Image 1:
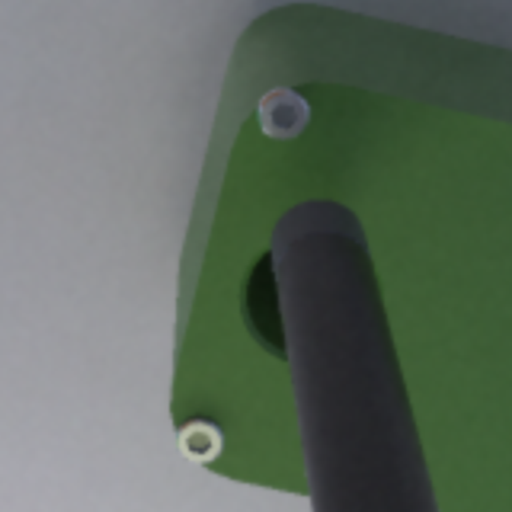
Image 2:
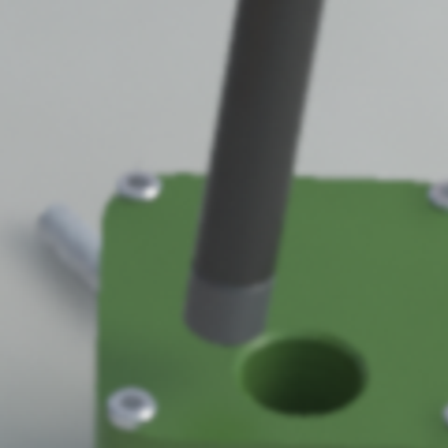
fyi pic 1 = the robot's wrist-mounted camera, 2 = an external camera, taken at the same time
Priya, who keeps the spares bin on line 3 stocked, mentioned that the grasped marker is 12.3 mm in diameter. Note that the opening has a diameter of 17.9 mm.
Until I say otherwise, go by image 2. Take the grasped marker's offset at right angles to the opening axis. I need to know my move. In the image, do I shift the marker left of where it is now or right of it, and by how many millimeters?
Right of it, 12 mm
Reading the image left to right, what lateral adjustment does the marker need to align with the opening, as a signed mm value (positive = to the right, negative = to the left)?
+12 mm
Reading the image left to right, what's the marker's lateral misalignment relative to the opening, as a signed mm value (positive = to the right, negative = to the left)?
-12 mm
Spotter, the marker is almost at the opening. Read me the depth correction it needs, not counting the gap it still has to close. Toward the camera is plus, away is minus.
-3 mm
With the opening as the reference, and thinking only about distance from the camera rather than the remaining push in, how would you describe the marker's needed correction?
Further from the camera
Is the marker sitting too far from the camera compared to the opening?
No
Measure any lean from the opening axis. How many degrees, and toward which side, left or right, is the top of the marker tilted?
5.9 degrees, right
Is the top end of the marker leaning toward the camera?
No
